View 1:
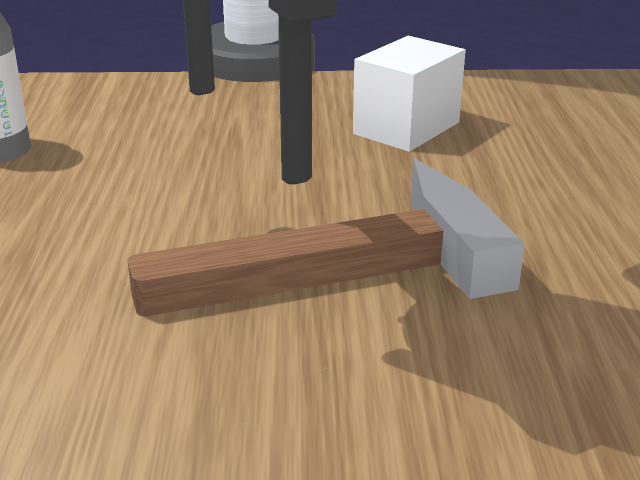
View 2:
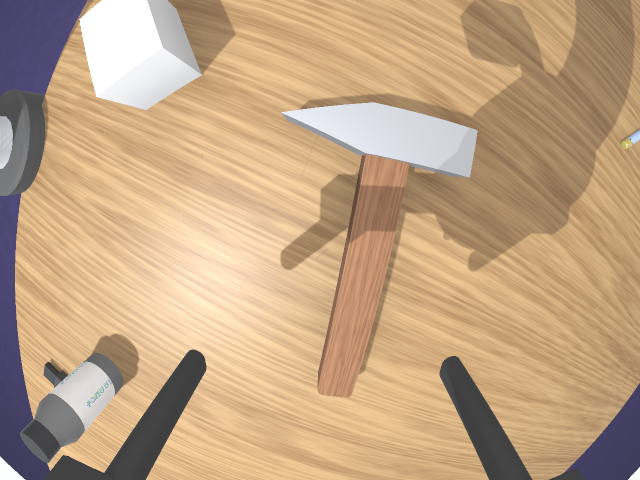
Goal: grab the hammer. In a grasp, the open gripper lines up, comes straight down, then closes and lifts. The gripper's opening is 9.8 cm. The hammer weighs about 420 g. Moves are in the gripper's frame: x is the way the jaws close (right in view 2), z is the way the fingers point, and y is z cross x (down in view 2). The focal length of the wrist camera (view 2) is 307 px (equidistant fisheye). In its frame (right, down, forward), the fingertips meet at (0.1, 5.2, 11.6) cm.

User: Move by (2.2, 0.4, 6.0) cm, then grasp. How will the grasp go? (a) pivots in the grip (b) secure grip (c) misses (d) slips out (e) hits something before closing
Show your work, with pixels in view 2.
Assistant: Open fingertips: (279, 311) and (441, 312)
Their height above the table: 0.9 cm
Way in: clear.
The fingers overlap it by 1.0 cm from their tips.
Width at the pads: 2.2 cm
Once gripped, the pads press on it about 5° from head-on.
Weight: about 420 g
Center of mass: (393, 151), 9.4 cm horizontally from the middle of where it's gripped
That's more twist than the pads can resist.
Answer: a

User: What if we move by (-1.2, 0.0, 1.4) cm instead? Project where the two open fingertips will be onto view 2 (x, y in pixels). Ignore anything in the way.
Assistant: (195, 341) and (405, 350)

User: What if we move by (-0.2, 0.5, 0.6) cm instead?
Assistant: (209, 361) and (428, 367)
